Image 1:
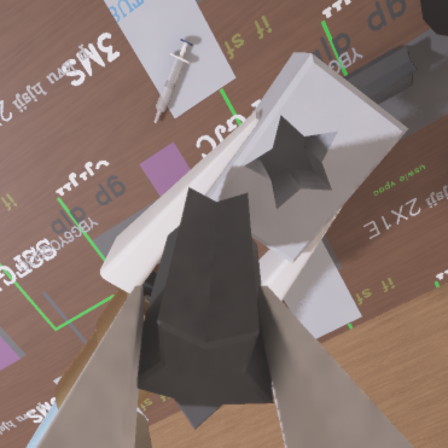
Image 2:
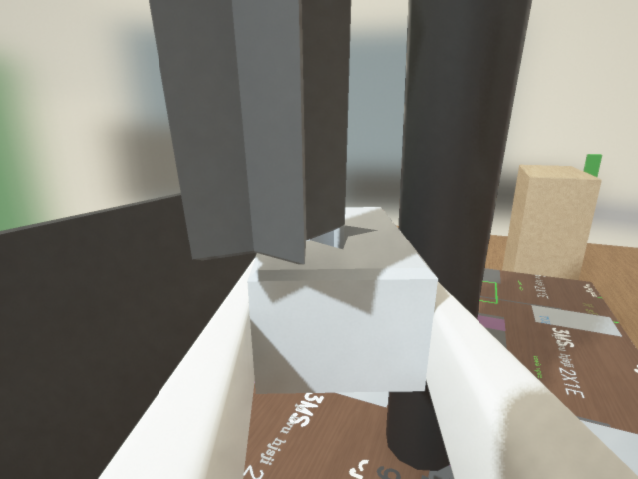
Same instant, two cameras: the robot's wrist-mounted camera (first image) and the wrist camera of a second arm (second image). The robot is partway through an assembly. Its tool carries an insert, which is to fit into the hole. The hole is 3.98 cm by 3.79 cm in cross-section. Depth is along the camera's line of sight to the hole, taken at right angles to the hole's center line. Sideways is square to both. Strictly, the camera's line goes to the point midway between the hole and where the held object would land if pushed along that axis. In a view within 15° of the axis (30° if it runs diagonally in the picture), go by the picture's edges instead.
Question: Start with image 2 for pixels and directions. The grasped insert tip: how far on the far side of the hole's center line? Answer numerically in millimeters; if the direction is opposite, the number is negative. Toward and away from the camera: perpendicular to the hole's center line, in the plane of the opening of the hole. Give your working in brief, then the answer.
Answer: Image 2: tip at (265,235), hole at (320,230)
Image 1: tip at (213,225), hole at (294,163)
Let g be the gap along the axis, d the offset away from image 2's camera, and s the offset to the right in image 2
s ≈ -16.0 mm
In image 2 it looks -1.2 mm out along the axis: 0.95 g + 0.3 d + 0.02 s = -1.2
In image 1 it looks -40.7 mm across the axis (right is positive): 0.96 d + 0.28 s = -40.7
Solving: g = 11.0 mm, d = -37.7 mm
=> -37.7

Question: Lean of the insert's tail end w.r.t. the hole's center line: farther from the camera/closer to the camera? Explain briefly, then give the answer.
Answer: If it were straight, the insert would be seen about 72° from end-on
It's seen about 66° from end-on
Its tail end leans 72 - 66 = 6° closer to the camera, so its tip points farther from the camera
=> Closer

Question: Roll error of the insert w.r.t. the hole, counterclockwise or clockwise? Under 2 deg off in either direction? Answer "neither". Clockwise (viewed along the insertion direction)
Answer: Counterclockwise
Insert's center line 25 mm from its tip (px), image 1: (211,253)
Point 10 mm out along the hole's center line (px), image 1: (298,169)
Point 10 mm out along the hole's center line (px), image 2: (319,203)
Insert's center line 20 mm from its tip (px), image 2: (260,155)
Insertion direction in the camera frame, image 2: [0.01, 0.94, 0.35]
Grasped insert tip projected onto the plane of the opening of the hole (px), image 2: (268,275)
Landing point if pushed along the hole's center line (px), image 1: (213,216)

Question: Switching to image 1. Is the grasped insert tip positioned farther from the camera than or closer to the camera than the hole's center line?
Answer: Farther

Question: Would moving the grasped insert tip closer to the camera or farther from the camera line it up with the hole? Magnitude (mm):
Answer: 9.3 mm closer
